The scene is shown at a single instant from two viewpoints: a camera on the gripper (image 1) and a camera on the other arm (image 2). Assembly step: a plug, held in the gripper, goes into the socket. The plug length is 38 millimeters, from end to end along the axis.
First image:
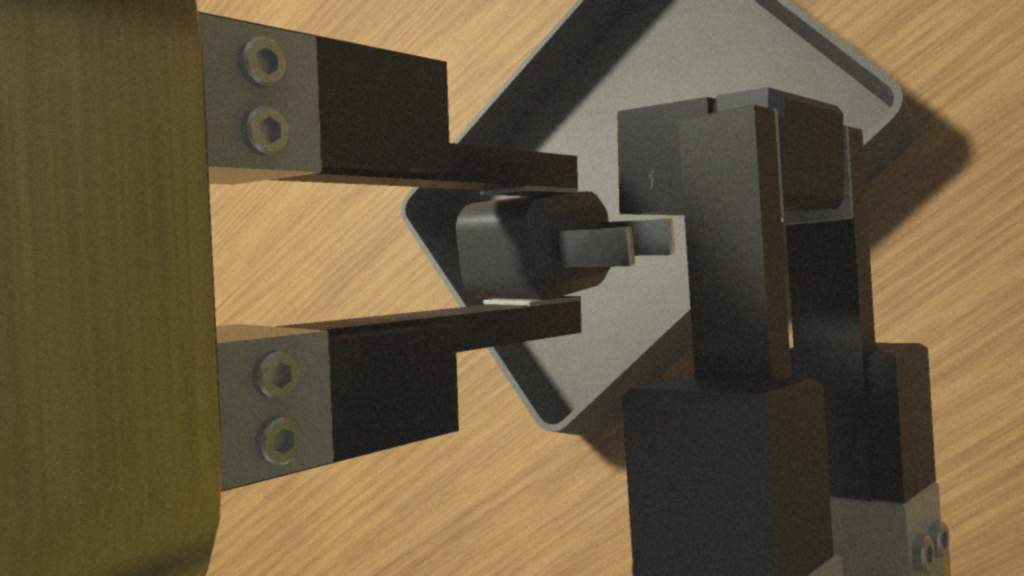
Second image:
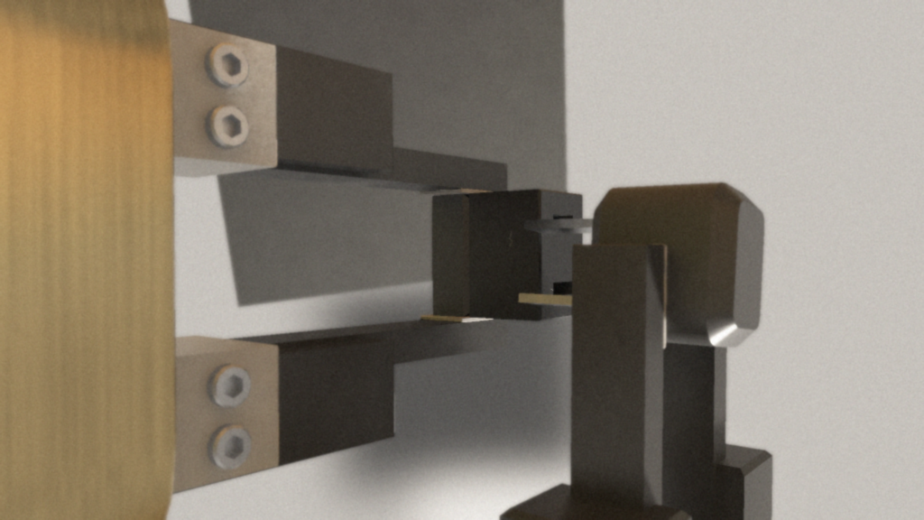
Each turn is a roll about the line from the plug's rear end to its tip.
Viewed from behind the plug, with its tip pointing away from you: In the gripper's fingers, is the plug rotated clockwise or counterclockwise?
clockwise
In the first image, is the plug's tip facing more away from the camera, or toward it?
toward
